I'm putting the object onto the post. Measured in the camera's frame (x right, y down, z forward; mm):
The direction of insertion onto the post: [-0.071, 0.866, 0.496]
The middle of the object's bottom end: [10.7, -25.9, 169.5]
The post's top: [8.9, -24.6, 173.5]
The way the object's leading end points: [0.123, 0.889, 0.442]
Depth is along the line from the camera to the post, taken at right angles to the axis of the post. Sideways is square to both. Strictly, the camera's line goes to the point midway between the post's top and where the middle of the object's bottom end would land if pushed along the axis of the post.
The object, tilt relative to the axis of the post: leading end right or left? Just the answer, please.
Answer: right
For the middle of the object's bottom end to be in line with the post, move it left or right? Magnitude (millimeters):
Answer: left, 1.8 mm
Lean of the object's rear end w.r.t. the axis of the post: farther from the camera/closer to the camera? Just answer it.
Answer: farther
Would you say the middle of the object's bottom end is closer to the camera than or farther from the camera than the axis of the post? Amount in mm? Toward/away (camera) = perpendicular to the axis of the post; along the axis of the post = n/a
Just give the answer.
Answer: closer, 2.7 mm
